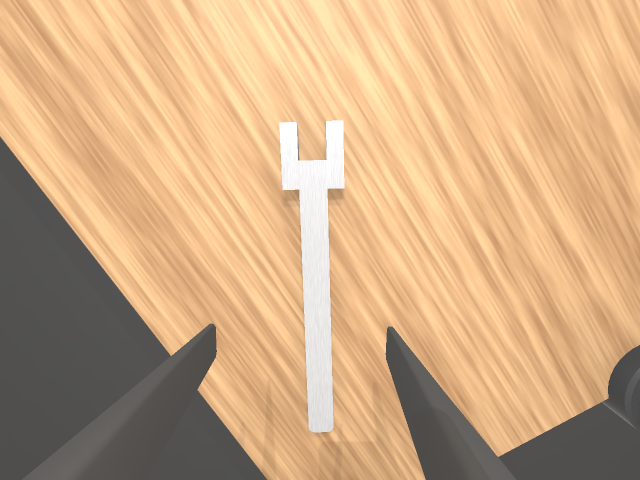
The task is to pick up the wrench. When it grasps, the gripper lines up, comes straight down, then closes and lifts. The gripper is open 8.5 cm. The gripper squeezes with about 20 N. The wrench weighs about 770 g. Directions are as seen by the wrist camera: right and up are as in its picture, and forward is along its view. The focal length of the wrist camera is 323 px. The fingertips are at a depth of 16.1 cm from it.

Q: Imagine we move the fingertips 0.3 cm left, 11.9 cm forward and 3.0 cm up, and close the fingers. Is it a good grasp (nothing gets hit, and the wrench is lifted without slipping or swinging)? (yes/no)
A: yes

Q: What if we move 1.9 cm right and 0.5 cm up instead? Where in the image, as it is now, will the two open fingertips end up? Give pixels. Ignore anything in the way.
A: [253, 328] and [423, 331]

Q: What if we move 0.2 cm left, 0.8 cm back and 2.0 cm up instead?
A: [206, 303] and [386, 306]

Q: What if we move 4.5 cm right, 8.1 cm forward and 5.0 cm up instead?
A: [310, 240] and [423, 241]

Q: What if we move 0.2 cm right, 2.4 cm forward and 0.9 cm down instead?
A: [233, 343] and [381, 345]
